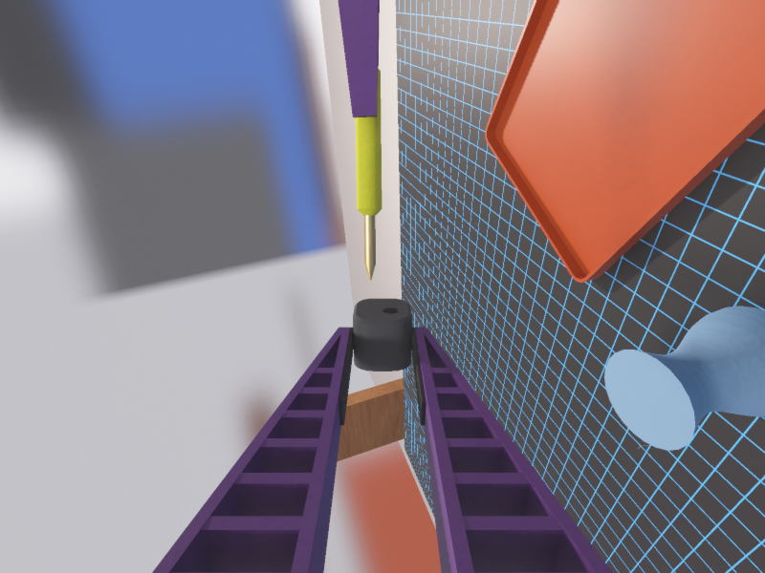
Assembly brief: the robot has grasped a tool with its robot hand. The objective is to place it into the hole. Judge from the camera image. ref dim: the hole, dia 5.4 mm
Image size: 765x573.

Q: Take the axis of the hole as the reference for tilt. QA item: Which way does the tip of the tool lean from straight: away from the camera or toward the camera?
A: The tip leans 10° toward the camera.

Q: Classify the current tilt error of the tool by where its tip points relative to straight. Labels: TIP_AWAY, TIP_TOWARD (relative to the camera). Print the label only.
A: TIP_TOWARD

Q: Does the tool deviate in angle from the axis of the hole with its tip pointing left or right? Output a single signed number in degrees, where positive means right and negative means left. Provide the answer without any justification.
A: +1

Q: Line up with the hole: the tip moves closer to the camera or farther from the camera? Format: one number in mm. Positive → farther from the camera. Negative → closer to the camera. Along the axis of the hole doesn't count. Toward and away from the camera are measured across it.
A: -5.6

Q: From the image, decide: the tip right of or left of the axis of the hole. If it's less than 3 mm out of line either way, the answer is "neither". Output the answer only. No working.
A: left
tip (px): (370, 280)
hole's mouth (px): (391, 310)
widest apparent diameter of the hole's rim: 16 px
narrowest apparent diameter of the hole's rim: 6 px
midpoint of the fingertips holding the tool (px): (365, 118)
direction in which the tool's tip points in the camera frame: [0.01, 0.99, 0.12]
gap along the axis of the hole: 8.6 mm
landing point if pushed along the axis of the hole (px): (370, 304)
